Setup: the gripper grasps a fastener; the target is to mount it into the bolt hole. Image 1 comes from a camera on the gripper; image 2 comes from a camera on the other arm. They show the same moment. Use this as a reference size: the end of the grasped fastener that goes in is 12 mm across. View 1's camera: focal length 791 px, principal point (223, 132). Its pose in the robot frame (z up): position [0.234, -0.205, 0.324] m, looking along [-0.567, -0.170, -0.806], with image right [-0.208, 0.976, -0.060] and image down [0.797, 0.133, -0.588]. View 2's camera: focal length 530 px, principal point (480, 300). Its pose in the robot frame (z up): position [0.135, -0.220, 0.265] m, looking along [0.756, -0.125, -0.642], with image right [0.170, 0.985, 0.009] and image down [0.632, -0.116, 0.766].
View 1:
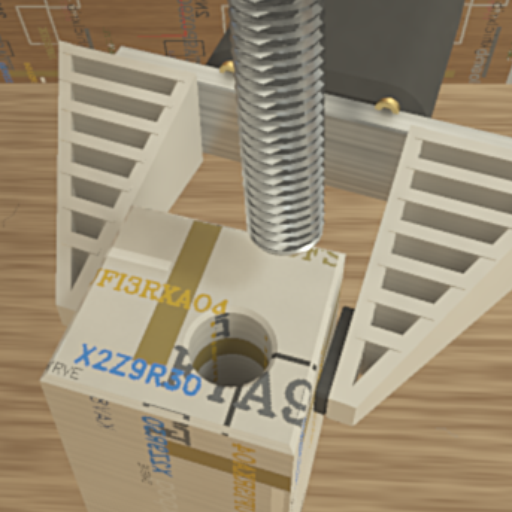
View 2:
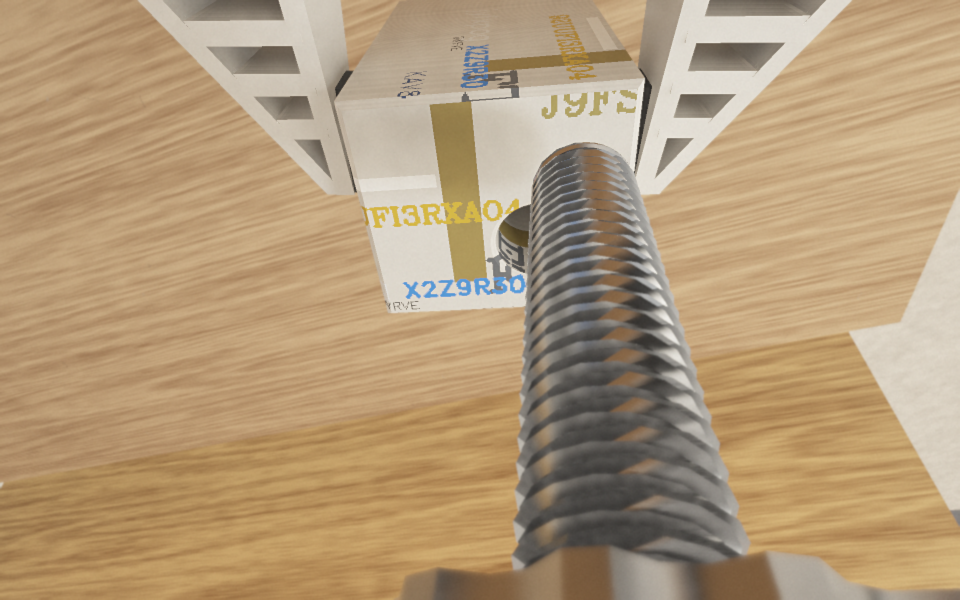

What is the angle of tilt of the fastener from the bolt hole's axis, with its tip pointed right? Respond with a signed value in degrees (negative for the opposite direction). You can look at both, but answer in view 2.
4
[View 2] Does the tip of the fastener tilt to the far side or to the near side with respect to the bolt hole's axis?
Far side
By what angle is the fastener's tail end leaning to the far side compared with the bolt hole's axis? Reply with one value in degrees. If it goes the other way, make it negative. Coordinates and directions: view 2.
-3
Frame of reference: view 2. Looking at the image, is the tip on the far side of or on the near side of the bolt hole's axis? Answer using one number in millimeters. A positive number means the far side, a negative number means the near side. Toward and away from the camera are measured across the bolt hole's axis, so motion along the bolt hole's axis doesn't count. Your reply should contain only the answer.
-14.3
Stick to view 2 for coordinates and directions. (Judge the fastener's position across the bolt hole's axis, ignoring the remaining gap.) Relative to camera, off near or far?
Near
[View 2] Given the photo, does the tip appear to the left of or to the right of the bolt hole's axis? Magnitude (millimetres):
Right, 6.8 mm
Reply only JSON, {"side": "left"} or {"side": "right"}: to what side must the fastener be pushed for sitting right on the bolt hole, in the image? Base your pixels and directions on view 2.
{"side": "left"}
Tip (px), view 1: (285, 228)
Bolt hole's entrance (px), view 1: (230, 345)
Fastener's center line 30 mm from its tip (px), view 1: (278, 71)
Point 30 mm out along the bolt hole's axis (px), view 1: (226, 220)
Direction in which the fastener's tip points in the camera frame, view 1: [0.08, 0.76, 0.64]
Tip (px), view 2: (582, 189)
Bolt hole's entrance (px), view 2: (538, 243)
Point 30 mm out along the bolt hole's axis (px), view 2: (555, 399)
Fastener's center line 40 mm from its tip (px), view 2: (621, 510)
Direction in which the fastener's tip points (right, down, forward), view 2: [0.10, -0.61, 0.79]
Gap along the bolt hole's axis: 11.9 mm
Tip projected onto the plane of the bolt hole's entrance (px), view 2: (570, 146)
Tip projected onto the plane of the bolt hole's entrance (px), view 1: (283, 274)
